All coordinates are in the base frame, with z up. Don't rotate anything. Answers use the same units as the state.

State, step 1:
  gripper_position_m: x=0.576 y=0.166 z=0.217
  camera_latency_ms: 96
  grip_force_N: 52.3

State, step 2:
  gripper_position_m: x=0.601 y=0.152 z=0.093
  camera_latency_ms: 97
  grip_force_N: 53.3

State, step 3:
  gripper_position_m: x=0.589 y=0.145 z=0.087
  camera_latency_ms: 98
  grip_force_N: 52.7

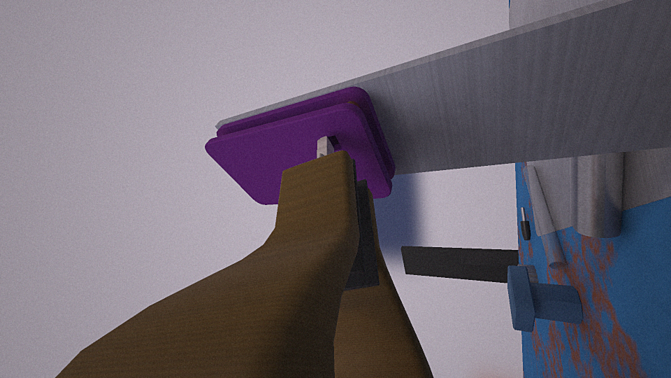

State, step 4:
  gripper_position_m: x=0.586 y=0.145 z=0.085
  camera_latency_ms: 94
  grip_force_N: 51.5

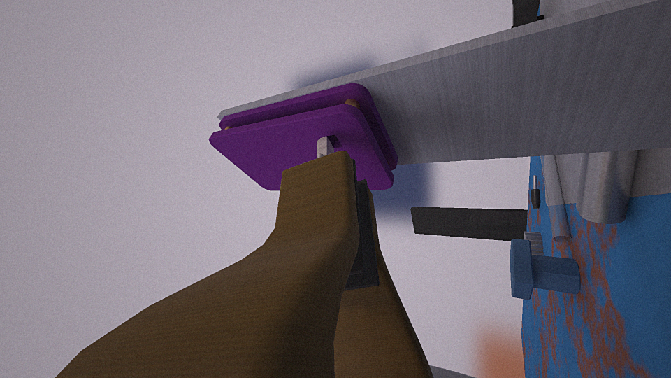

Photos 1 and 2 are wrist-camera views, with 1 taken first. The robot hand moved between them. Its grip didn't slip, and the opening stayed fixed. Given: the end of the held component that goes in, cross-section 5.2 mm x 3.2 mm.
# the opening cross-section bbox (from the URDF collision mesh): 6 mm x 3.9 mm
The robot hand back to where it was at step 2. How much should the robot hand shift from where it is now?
x=0.015 y=0.007 z=0.008
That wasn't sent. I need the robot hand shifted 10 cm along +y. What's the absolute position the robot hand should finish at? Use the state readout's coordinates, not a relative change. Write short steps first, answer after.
Now at x=0.586 y=0.145 z=0.085
Move by x=0.000 y=0.100 z=0.000
x: 0.586 + 0.000 = 0.586
y: 0.145 + 0.100 = 0.245
z: 0.085 + 0.000 = 0.085
Answer: x=0.586 y=0.245 z=0.085
